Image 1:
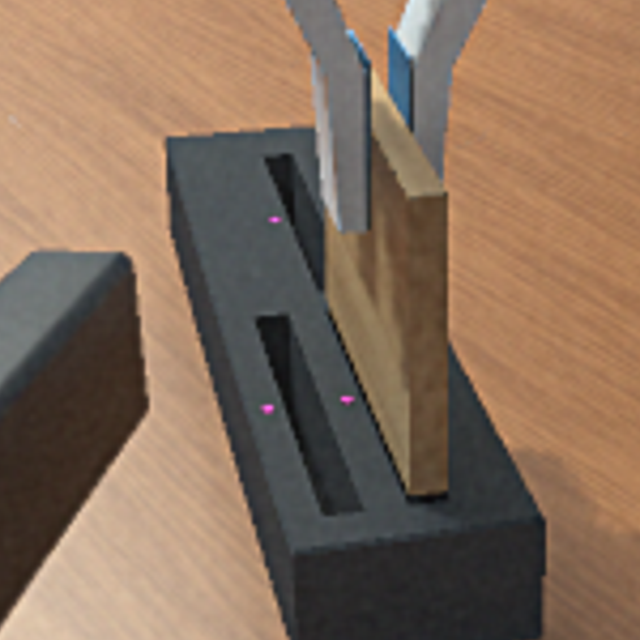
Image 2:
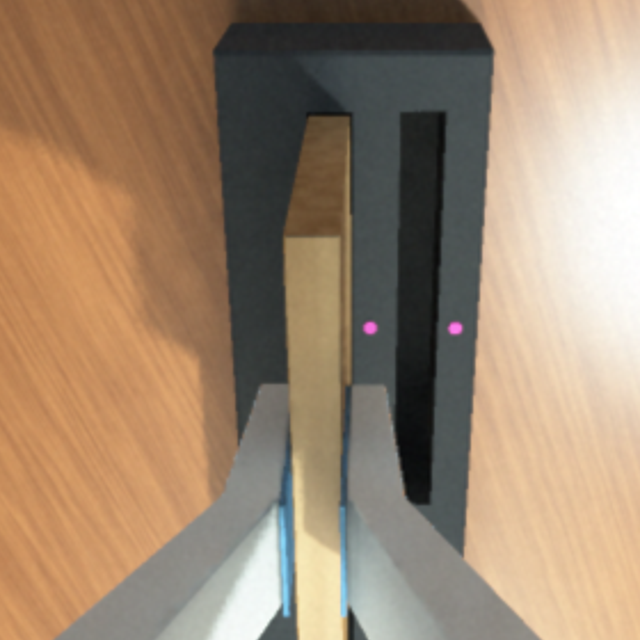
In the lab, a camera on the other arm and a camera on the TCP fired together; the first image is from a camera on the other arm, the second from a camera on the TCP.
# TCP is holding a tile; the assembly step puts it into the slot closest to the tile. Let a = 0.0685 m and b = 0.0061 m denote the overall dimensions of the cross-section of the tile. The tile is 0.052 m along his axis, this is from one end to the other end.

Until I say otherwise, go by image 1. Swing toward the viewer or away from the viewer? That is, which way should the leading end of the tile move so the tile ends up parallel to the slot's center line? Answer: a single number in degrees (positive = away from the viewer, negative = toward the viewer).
0
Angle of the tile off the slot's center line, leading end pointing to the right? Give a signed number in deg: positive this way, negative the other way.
0
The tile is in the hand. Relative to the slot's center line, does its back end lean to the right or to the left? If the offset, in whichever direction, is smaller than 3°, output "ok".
ok
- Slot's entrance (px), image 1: [382, 397]
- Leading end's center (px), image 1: [382, 390]
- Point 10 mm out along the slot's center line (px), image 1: [381, 346]
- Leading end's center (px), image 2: [332, 330]
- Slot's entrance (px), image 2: [332, 326]
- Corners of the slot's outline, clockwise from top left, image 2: [306, 111], [352, 111], [353, 504], [315, 503]
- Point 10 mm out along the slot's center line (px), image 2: [330, 353]
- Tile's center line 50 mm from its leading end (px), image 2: [318, 498]
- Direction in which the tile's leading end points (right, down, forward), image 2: [0.02, -0.51, 0.86]
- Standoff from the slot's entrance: 1.4 mm
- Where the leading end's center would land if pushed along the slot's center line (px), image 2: [332, 326]
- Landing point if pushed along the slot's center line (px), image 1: [382, 397]
